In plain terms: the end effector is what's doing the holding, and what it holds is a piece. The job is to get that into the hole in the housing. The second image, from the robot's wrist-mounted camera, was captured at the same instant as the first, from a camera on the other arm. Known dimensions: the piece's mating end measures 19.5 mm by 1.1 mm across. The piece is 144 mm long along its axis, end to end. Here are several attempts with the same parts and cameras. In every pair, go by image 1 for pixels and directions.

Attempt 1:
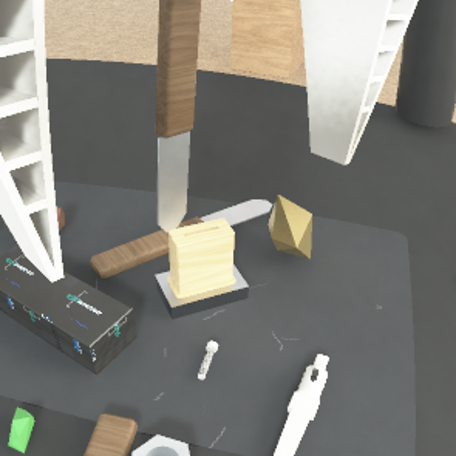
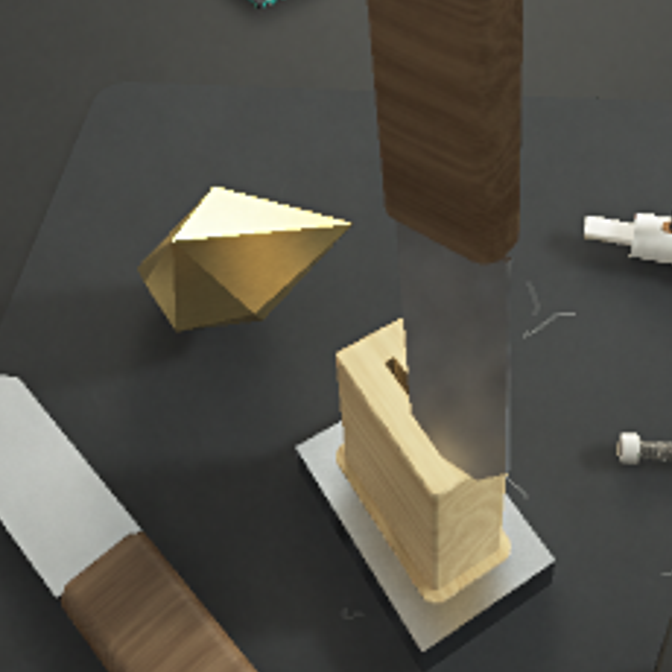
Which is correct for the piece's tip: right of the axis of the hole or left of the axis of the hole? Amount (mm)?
Left, 16.6 mm
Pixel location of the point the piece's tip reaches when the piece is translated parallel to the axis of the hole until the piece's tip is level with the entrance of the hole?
x=171, y=235

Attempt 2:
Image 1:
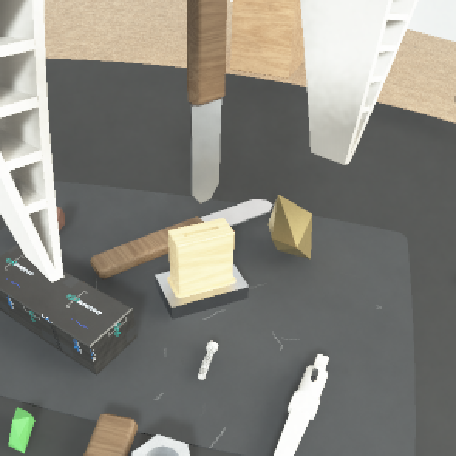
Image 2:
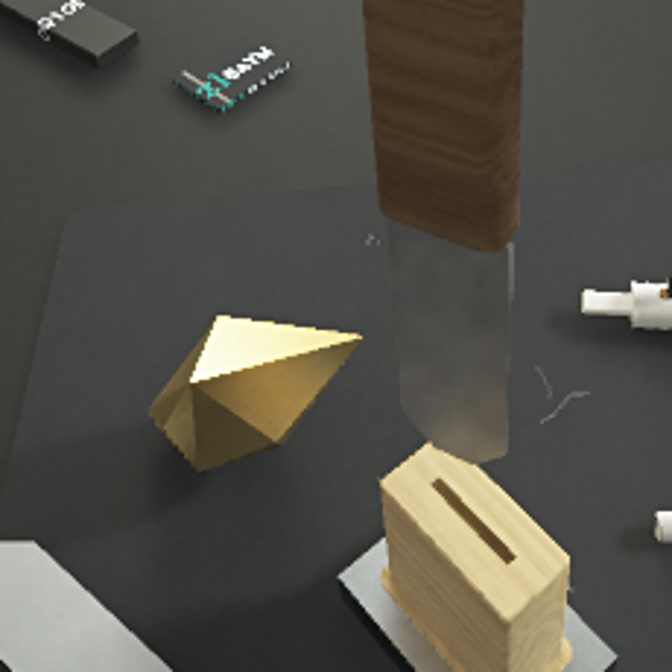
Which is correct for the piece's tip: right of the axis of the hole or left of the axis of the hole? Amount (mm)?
Right, 2.2 mm
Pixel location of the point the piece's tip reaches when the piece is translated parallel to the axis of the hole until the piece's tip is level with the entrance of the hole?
x=205, y=229
